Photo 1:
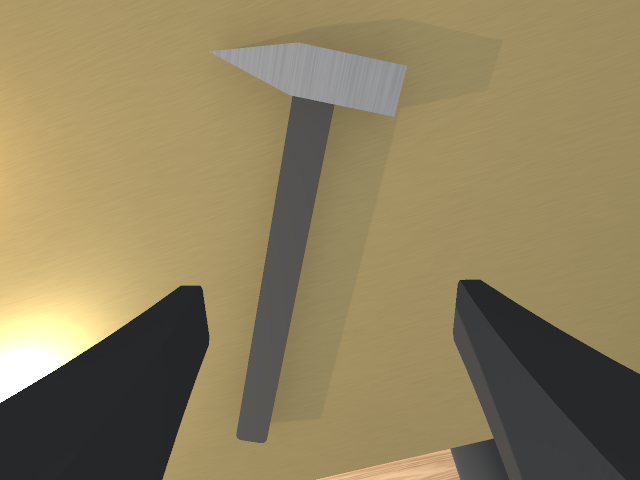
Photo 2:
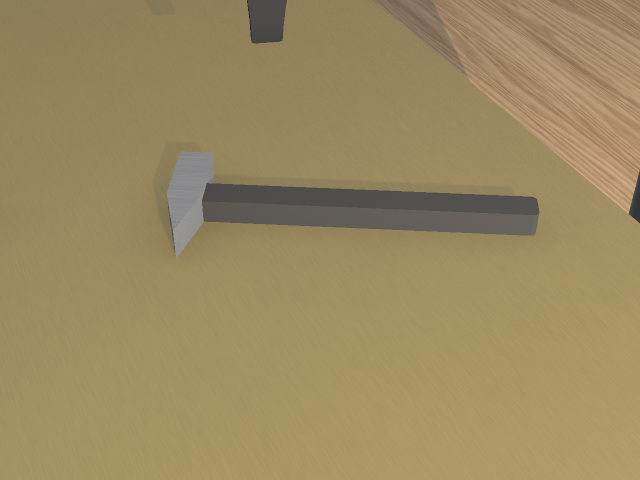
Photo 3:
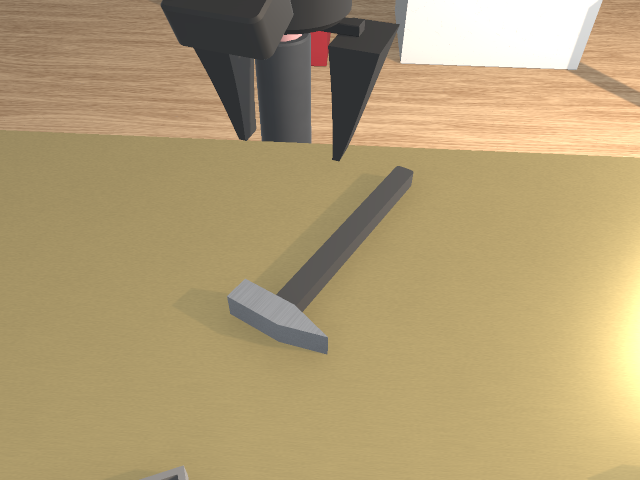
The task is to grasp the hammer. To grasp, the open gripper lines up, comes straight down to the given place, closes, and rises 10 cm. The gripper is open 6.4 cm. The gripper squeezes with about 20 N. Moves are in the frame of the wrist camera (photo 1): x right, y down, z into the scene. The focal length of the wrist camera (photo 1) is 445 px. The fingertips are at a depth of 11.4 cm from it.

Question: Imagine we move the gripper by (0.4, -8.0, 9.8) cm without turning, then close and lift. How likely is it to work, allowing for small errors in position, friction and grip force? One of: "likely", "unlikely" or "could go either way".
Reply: unlikely

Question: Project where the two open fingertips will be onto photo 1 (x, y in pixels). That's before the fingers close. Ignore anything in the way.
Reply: (267, 112) and (401, 108)

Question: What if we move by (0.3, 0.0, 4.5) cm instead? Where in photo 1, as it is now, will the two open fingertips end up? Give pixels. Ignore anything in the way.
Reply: (246, 292) and (426, 289)

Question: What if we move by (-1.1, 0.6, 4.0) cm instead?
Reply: (202, 310) and (387, 306)

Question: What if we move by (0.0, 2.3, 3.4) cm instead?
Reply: (232, 364) and (423, 360)

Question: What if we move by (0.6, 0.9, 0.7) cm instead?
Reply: (235, 340) and (470, 335)

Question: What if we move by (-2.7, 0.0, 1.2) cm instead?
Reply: (122, 306) and (346, 301)

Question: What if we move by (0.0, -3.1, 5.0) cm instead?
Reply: (240, 207) and (413, 203)

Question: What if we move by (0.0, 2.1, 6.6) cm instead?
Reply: (247, 338) and (405, 335)
